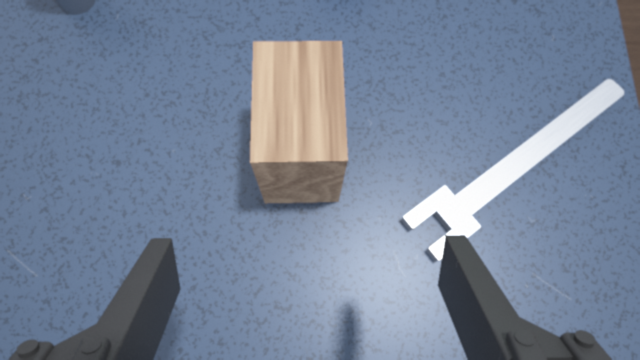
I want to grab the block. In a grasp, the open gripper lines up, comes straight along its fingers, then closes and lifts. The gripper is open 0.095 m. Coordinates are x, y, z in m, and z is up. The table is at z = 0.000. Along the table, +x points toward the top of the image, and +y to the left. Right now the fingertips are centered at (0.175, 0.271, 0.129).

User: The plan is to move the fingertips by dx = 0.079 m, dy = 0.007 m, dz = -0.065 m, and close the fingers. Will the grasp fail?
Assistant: No

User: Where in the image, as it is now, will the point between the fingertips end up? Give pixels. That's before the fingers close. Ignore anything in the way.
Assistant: (297, 136)

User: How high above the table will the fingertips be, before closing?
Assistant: 0.064 m

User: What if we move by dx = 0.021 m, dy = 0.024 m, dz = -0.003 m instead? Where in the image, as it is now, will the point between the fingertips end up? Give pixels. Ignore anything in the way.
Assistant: (246, 208)

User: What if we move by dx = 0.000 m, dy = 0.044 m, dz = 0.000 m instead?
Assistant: (187, 262)

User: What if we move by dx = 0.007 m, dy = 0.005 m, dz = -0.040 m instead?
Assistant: (298, 259)

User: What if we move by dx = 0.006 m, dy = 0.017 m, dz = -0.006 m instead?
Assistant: (265, 248)
